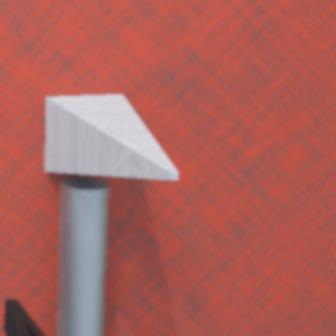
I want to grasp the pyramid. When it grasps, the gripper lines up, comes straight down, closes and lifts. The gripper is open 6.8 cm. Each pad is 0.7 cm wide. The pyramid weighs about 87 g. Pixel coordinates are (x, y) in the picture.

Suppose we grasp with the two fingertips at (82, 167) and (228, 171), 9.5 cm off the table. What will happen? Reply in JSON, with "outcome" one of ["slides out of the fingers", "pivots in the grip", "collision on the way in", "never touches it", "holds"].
{"outcome": "holds"}
